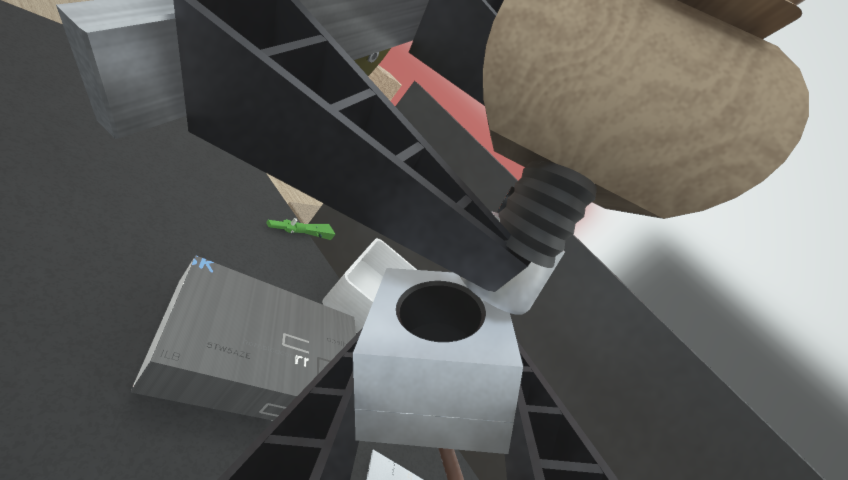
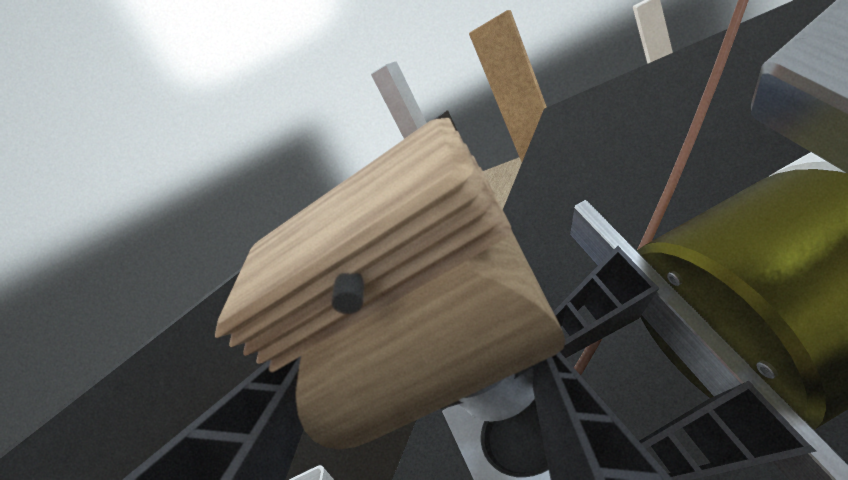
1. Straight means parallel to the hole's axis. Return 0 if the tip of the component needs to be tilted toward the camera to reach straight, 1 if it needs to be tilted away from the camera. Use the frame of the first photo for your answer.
1
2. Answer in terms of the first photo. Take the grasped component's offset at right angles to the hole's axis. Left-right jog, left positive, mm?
12.2 mm
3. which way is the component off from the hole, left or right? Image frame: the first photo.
right
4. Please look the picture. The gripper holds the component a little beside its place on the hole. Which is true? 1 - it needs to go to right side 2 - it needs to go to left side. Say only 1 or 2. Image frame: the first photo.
2
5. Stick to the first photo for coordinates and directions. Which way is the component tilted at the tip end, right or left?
Left
